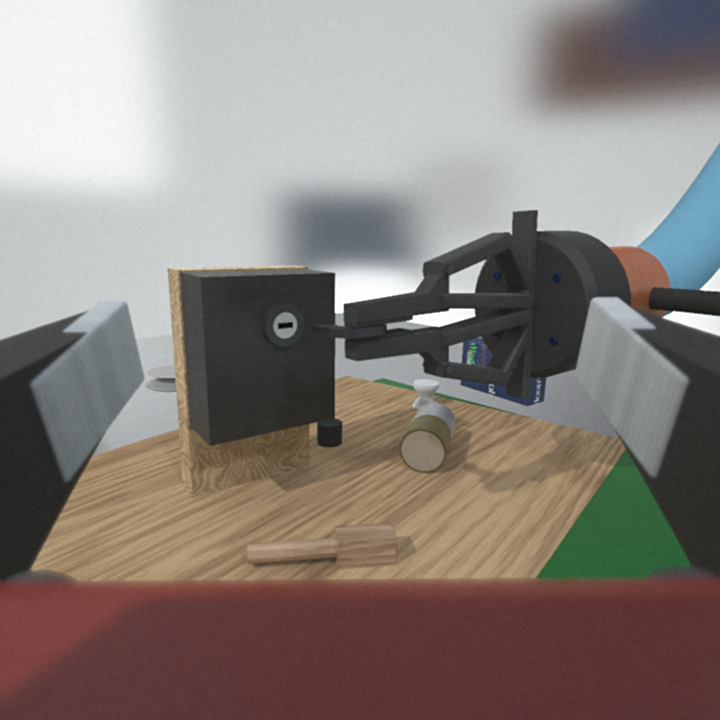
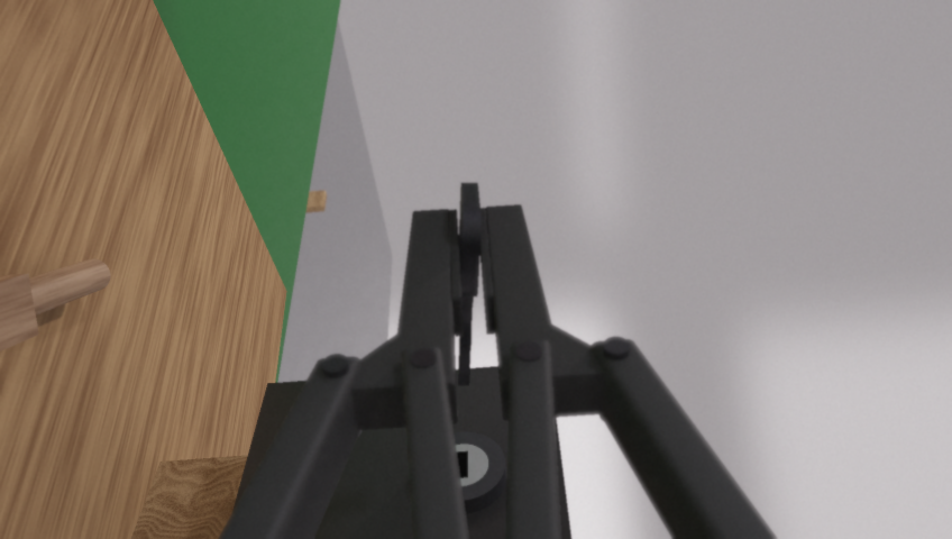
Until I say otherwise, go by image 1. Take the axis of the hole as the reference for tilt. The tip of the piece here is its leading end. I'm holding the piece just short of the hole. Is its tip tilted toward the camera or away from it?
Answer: Away from the camera.
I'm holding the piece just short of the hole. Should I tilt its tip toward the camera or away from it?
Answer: Toward the camera.
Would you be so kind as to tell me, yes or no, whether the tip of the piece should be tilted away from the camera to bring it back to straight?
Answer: No
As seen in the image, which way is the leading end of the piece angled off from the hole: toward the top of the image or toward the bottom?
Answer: bottom
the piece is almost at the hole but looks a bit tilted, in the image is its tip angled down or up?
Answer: its tip is angled down.
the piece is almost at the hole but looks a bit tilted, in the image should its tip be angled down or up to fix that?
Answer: its tip should be angled up.
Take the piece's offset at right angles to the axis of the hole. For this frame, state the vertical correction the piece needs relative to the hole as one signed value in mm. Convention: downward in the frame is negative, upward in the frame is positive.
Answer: -4 mm
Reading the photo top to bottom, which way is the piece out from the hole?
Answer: Toward the top
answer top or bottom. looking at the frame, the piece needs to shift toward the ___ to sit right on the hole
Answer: bottom
